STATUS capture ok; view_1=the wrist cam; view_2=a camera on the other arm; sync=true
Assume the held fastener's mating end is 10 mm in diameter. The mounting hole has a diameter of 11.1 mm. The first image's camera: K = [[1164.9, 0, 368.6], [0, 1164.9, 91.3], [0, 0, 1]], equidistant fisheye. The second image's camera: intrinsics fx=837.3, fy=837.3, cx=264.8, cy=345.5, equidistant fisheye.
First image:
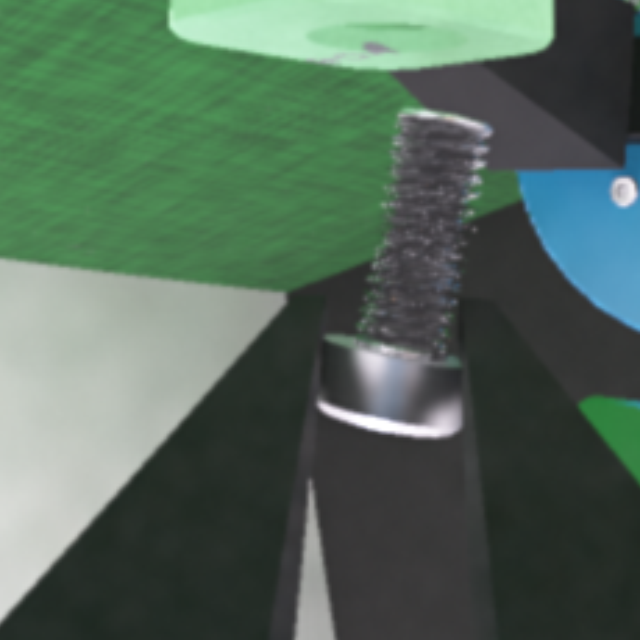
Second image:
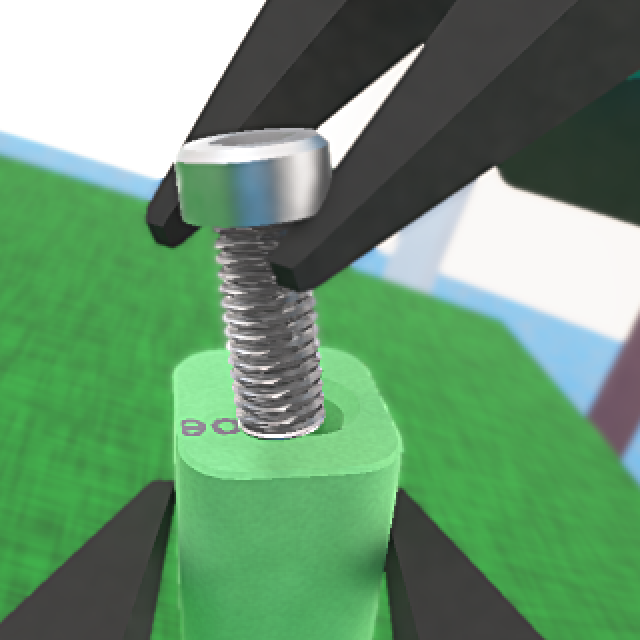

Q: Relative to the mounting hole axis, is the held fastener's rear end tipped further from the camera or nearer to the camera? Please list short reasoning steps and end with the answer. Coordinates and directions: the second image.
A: If it were straight, the held fastener would be seen about 58° from end-on
It's seen about 63° from end-on
Its rear end leans 63 - 58 = 5° further from the camera, so its tip points nearer to the camera
Answer: further
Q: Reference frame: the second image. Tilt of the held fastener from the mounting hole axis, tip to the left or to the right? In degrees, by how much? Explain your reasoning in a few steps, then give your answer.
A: Tip at [281, 421]
30 mm back along its center line: [252, 148]
If it were straight, that would be at [295, 153]
The difference has a component of 44.7 px to the left
At about 10.33 px/mm, that's 44.7 / 10.33 = 4.3 mm
Its rear end leans asin(4.3 / 30) = 8° that way, so its tip points to the right
Answer: 8° right
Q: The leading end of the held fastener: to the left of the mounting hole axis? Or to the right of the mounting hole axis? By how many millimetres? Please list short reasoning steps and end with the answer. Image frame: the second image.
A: Tip at [281, 421], mounting hole at [302, 403]
Gap along the axis ≈ 5.8 mm
Pushed straight in, it lands at [279, 464]
Its miss has a component of 19.2 px to the left
Scale that way ≈ 8.29 px/mm
Offset = 19.2 / 8.29 = 2.3 mm
Answer: 2.3 mm left
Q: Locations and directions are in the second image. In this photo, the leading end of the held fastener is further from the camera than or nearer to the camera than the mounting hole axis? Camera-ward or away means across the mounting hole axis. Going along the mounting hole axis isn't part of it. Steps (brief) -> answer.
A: The second image: tip at [281, 421], mounting hole at [302, 403]
The first image: tip at [445, 118], mounting hole at [386, 38]
Let g be the gap along the axis, d the offset away from the second image's camera, and s the offset to the right in the second image
s ≈ -2.3 mm
In the second image it looks -2.1 mm out along the axis: 0.86 g + 0.52 d + 0.01 s = -2.1
In the first image it looks 7.9 mm out along the axis: 0.98 g - 0.14 d - 0.1 s = 7.9
Solving: g = 5.9 mm, d = -13.7 mm
Answer: nearer
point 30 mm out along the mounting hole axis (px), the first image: [378, 370]
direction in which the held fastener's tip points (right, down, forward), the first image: [0.19, -0.97, 0.12]
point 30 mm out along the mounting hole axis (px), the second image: [316, 174]
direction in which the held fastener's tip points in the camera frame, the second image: [0.10, 0.93, 0.37]
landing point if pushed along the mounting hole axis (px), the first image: [446, 61]
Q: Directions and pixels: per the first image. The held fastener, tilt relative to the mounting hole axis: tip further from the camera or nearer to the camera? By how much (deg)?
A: 0°
